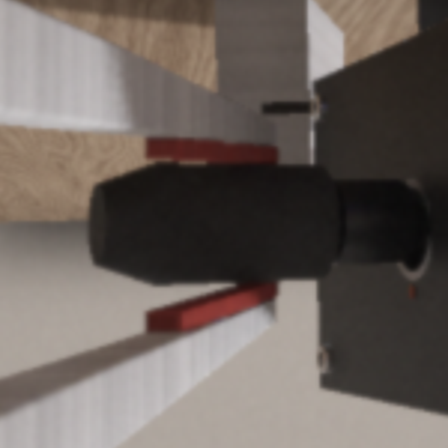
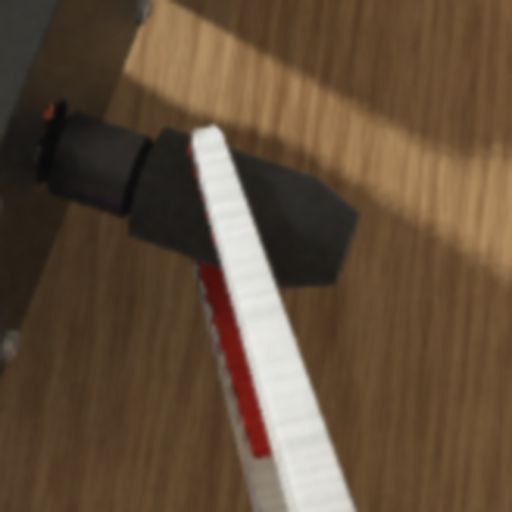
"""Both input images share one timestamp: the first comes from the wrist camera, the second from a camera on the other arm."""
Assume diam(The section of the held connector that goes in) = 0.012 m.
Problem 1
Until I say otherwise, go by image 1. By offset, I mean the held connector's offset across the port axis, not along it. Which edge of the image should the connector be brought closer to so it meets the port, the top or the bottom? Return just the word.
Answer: bottom

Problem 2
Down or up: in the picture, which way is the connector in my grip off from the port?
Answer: up

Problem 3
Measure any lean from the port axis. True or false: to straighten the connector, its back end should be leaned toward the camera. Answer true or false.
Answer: false

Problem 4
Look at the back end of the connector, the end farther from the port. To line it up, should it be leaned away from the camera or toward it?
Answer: Away

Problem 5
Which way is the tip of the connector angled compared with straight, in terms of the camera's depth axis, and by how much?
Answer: Away from the camera, 2°
